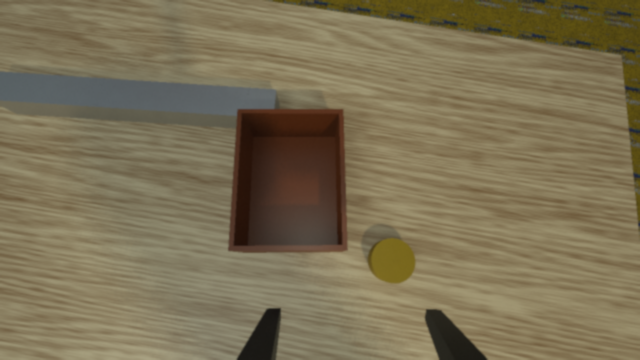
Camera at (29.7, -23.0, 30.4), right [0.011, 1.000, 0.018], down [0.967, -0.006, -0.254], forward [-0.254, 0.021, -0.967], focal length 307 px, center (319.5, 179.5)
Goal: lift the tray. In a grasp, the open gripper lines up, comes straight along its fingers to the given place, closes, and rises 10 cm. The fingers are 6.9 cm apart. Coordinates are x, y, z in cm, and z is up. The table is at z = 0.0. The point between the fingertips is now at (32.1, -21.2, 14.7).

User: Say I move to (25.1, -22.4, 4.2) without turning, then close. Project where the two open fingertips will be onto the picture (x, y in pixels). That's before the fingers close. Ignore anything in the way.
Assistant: (281, 204) and (361, 205)

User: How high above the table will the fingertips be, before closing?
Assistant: 4.2 cm

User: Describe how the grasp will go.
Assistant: It's held firmly, and lifts cleanly.
